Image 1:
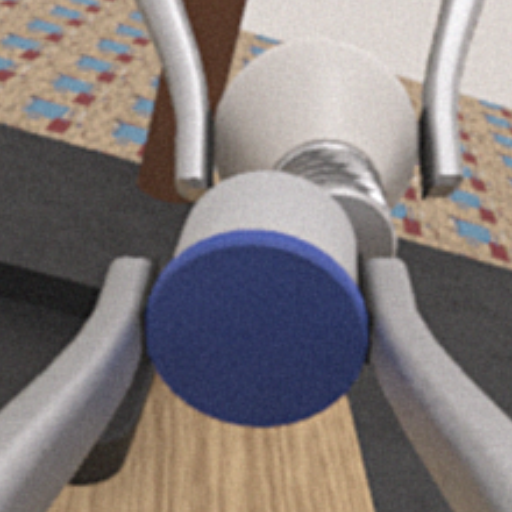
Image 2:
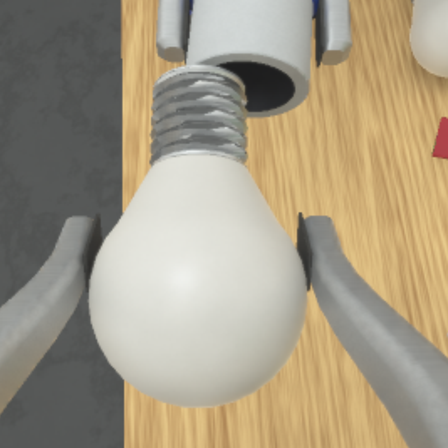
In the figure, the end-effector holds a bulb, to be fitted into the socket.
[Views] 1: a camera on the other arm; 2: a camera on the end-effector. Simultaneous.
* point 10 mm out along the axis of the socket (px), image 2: (243, 120)
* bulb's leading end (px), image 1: (333, 248)
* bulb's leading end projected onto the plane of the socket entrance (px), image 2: (199, 84)
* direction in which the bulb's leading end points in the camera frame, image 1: [0.03, 0.45, -0.89]
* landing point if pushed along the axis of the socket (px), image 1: (333, 251)

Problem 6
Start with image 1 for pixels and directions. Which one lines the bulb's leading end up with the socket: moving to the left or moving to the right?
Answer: left

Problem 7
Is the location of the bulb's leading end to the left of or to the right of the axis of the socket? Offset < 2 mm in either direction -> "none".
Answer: right
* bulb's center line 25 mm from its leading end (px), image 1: (324, 195)

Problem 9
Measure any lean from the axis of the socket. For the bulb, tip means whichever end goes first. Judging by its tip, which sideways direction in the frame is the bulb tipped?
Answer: Right
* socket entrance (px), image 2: (246, 88)
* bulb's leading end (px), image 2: (199, 88)

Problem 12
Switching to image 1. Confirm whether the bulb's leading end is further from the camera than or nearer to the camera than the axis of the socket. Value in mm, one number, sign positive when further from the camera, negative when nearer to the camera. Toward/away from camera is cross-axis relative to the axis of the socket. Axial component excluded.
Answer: -1.1

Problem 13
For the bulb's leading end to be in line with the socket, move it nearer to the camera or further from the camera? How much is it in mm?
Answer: further, 1.1 mm
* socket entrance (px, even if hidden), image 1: (269, 250)
